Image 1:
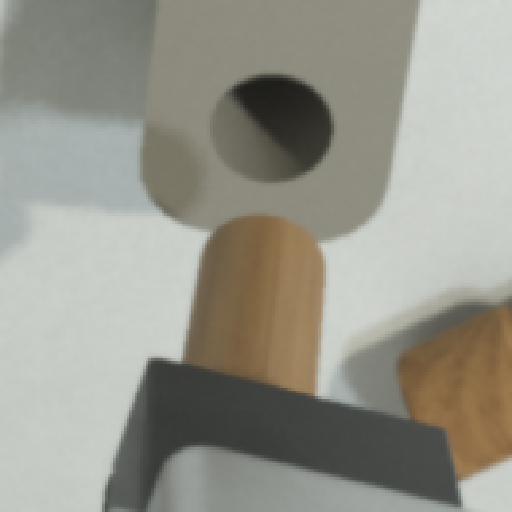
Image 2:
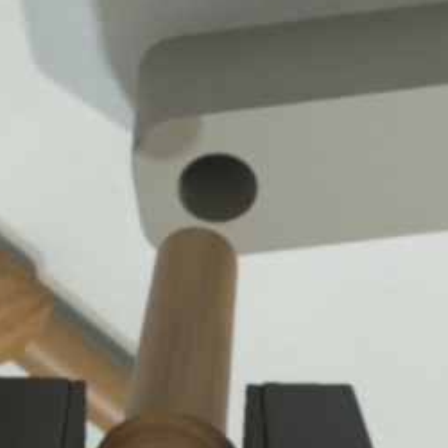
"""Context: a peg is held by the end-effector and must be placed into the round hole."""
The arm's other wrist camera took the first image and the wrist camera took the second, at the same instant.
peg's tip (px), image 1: (262, 267)
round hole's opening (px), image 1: (271, 129)
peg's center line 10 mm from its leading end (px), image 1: (250, 361)
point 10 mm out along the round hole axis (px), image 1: (272, 197)
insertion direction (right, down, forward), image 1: [0.00, -0.34, 0.94]
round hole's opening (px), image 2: (217, 188)
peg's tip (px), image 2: (196, 264)
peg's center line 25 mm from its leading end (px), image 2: (176, 417)
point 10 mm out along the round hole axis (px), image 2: (219, 236)
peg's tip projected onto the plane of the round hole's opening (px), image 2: (196, 187)
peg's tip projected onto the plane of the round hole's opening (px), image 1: (262, 156)

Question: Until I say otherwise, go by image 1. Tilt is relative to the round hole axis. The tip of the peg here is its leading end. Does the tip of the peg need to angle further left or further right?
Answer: Further left

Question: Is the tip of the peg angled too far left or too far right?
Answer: Too far right

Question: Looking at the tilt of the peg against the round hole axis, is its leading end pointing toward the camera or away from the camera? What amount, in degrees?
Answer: toward, 3°

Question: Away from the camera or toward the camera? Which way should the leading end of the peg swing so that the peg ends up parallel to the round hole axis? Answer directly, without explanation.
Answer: away

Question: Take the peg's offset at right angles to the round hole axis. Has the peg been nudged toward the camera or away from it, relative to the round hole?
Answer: Away from it
